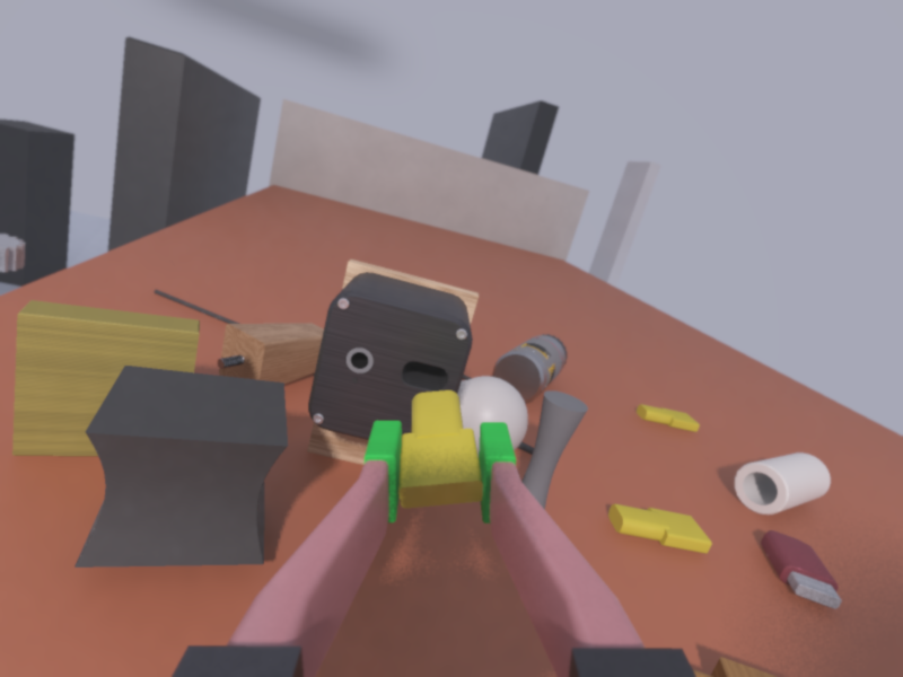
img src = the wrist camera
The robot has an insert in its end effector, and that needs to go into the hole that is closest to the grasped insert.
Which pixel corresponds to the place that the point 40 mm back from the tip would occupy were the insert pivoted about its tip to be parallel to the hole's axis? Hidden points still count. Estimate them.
(433, 459)
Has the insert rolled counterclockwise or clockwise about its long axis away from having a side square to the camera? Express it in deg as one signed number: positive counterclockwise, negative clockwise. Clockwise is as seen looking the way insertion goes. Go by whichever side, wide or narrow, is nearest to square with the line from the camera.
+2
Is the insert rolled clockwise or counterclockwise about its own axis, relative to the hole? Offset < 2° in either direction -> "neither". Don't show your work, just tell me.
counterclockwise
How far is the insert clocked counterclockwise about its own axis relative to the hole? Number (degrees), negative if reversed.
+19
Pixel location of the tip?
(435, 402)
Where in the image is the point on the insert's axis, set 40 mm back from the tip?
(440, 476)
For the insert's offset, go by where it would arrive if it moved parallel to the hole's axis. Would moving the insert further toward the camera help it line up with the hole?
Yes
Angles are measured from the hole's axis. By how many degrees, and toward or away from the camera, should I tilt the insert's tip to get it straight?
8 degrees, away from the camera.
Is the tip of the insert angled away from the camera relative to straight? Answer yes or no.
no
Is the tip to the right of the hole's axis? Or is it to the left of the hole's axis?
right
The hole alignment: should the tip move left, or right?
left
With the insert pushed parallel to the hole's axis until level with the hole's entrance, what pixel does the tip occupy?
(436, 382)
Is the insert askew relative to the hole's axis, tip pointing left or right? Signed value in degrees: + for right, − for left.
-3
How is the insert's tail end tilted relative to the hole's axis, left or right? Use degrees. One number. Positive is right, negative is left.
+3
